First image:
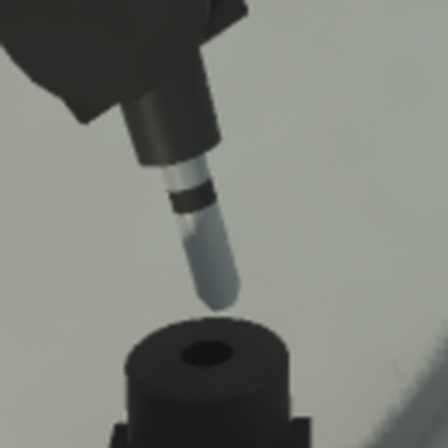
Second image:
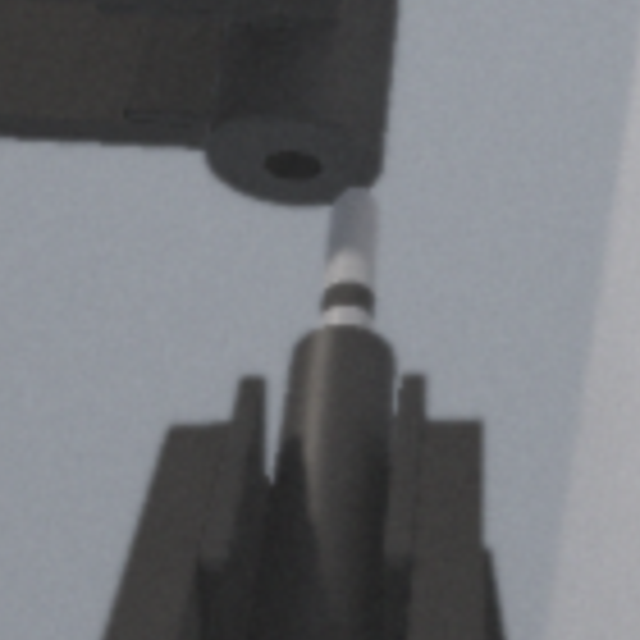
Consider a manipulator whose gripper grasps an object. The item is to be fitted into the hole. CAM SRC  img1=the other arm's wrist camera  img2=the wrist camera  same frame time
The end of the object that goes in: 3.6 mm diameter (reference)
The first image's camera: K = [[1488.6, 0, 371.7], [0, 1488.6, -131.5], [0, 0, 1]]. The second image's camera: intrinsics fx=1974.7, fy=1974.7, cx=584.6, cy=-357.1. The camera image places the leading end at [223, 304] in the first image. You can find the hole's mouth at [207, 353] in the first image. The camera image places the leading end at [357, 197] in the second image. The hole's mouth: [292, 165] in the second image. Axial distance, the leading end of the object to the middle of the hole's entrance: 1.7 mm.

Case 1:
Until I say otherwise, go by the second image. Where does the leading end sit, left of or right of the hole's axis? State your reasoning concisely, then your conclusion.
Leading end at [357, 197], hole at [292, 165]
Gap along the axis ≈ 1.7 mm
Pushed straight in, it lands at [359, 175]
Its miss has a component of 67.6 px right
Scale that way ≈ 14.5 px/mm
Offset = 67.6 / 14.5 = 4.7 mm
Answer: right
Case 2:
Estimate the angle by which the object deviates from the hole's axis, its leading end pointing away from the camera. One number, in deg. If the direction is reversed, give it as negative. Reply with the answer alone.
13
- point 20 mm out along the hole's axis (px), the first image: [197, 104]
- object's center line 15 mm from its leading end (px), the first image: [173, 127]
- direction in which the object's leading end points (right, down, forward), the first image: [0.24, 0.96, 0.14]
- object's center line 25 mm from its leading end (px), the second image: [328, 531]
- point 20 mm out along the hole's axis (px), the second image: [252, 456]
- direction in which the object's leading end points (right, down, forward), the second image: [-0.03, -0.54, 0.84]
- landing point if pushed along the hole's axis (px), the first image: [223, 324]
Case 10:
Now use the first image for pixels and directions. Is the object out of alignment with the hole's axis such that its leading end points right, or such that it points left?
right
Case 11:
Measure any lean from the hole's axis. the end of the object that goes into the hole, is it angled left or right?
right
